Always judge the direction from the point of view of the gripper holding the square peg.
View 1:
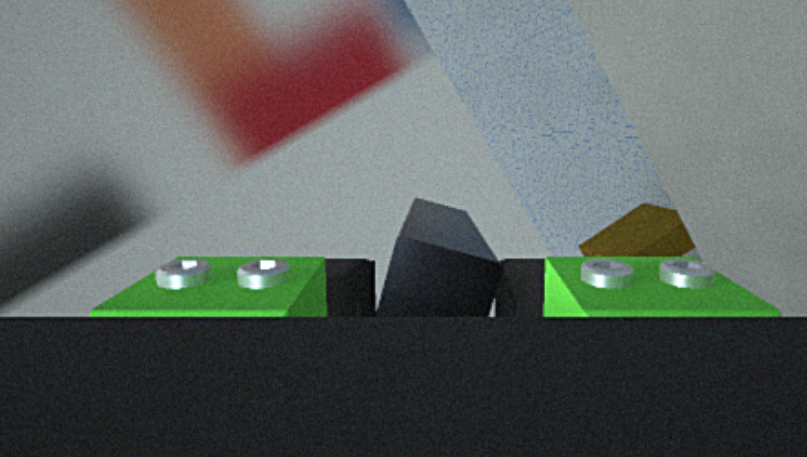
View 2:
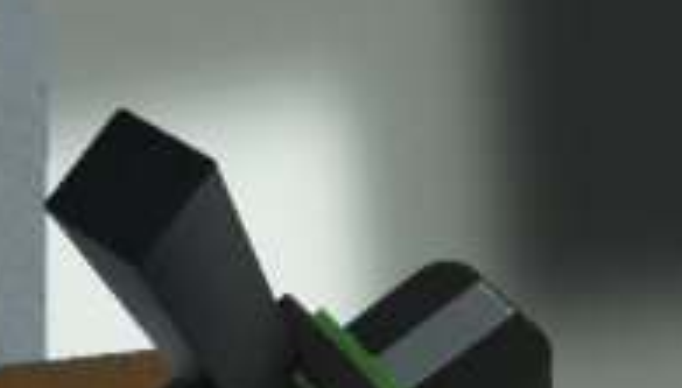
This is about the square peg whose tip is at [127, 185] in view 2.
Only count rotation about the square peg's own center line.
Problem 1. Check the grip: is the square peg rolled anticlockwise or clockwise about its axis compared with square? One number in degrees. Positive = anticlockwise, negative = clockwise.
-15.2
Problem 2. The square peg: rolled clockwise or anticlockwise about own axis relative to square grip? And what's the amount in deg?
clockwise, 15.2°
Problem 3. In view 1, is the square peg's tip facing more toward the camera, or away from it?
away
